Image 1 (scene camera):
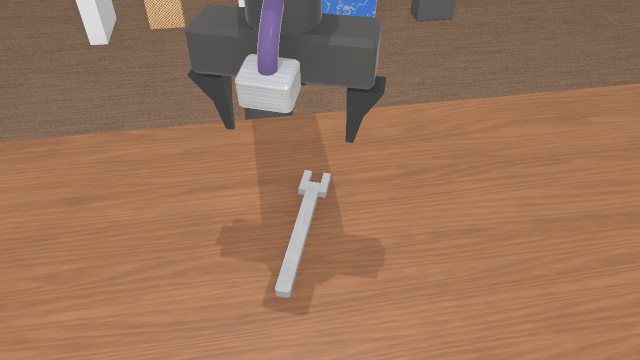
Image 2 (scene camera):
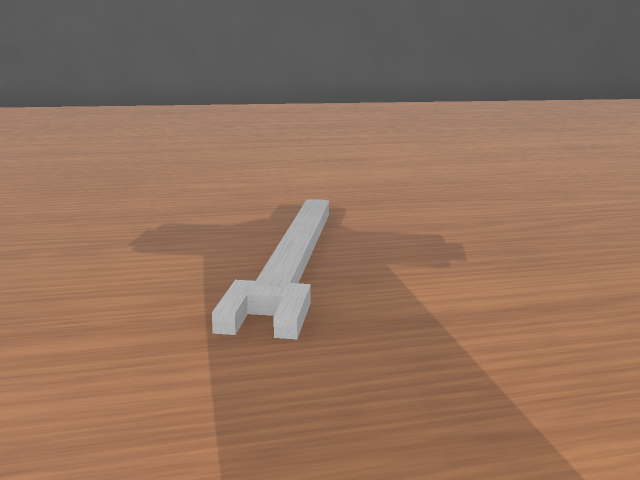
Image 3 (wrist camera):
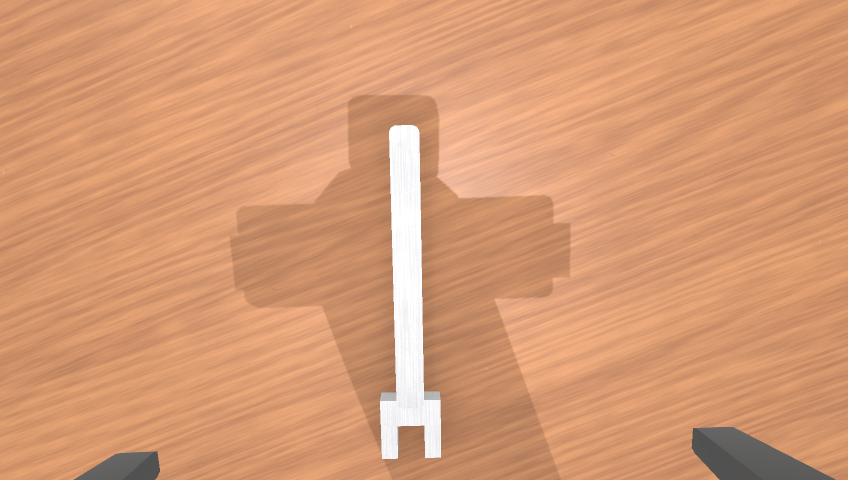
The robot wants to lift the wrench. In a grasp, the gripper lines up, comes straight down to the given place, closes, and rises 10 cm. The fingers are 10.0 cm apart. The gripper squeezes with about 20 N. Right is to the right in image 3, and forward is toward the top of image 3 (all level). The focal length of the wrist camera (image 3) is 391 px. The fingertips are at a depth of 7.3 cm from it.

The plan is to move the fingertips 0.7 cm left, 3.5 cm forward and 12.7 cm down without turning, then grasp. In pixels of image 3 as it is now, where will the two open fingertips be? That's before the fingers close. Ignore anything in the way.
(306, 217) and (508, 210)

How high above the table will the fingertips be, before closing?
0.6 cm

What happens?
It's held firmly, and lifts cleanly.

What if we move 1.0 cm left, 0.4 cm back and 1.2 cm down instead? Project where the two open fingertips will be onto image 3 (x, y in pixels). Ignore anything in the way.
(146, 442) and (606, 422)

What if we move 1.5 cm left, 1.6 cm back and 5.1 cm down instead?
(218, 395) and (531, 382)
